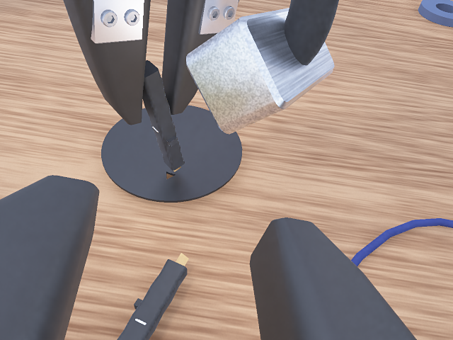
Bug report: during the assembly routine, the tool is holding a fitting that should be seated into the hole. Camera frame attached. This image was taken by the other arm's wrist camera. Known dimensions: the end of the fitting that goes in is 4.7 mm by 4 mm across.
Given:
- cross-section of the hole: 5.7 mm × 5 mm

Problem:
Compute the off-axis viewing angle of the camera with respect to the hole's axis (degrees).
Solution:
42°
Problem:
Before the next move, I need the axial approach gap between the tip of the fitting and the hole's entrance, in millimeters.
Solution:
3 mm
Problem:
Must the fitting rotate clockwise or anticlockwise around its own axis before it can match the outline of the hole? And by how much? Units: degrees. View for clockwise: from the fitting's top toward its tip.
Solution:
Hard to tell from this view: somewhere between 19° clockwise and 19° anticlockwise. A closer look or another angle would help.
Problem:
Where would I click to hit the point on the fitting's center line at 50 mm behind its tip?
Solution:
(155, 102)
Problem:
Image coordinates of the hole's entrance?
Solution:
(169, 175)
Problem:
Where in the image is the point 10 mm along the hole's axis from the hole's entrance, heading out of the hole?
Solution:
(168, 162)
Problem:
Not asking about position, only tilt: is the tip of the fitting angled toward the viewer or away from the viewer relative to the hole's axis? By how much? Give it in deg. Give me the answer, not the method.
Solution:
Away, 6°
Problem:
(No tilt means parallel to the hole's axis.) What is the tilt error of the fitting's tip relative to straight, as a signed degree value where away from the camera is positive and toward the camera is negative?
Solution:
+6°
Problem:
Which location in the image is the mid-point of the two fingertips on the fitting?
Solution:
(150, 112)
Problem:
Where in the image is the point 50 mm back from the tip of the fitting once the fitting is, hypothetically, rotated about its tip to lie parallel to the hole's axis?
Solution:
(172, 94)
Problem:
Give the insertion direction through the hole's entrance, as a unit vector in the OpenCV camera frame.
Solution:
[-0.09, 0.67, 0.74]
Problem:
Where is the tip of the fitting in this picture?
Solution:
(176, 168)
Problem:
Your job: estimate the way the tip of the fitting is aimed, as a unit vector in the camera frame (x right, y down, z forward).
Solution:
[0.05, 0.57, 0.82]
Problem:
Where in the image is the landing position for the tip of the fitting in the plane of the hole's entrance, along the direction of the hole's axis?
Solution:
(176, 172)
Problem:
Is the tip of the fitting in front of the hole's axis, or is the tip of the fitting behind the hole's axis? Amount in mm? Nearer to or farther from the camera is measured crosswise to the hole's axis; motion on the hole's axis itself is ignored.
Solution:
Behind, 2 mm
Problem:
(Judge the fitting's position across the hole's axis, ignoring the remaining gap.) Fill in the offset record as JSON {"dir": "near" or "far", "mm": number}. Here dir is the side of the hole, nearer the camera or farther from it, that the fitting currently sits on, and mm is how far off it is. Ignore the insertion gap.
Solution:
{"dir": "far", "mm": 2}
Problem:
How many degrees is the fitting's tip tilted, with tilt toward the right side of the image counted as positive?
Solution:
9°
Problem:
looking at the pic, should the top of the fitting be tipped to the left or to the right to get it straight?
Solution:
right
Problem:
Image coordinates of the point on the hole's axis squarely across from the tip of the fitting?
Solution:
(169, 171)
